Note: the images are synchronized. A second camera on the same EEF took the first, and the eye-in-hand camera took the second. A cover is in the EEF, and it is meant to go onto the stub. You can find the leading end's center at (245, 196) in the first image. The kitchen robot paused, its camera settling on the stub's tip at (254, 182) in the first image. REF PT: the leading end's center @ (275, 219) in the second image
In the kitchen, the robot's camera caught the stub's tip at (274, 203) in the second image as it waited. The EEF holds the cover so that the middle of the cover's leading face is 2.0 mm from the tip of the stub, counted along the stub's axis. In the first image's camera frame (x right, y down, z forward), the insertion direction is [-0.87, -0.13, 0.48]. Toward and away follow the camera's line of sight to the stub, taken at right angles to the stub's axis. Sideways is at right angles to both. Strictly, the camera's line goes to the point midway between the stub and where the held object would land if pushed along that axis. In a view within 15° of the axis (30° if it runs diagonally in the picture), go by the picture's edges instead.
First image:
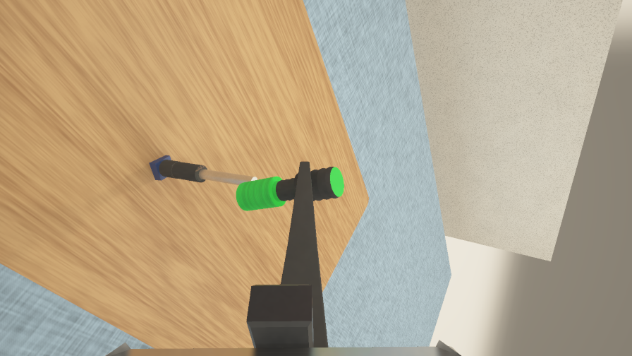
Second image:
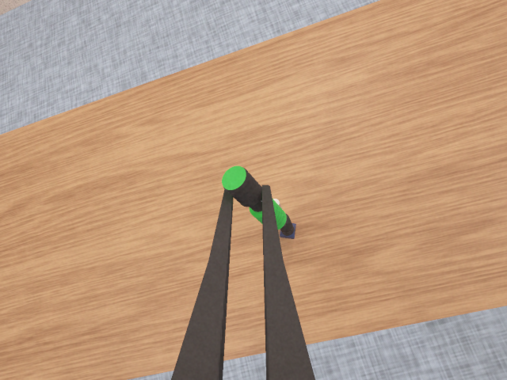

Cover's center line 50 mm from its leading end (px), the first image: (335, 182)
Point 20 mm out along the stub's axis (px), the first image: (286, 187)
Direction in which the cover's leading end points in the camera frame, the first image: [-0.85, 0.14, 0.50]
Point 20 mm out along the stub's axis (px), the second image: (269, 191)
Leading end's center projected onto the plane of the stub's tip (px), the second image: (275, 220)
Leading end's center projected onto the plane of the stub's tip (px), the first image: (242, 196)
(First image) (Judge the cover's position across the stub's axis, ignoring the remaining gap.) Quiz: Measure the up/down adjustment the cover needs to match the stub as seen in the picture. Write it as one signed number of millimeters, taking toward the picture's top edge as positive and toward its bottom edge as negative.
+8 mm
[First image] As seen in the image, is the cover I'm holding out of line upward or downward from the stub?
downward
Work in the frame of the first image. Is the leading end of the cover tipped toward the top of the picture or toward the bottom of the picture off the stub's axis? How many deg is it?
Down, 15.1 degrees
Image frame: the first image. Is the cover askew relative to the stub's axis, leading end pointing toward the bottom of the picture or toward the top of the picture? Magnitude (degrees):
Down, 15.1 degrees
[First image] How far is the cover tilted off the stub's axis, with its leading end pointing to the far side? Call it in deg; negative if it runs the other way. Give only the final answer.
3.7
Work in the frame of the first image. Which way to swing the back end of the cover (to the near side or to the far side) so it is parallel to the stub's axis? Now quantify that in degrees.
Far side, 3.7 degrees
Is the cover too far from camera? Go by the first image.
No
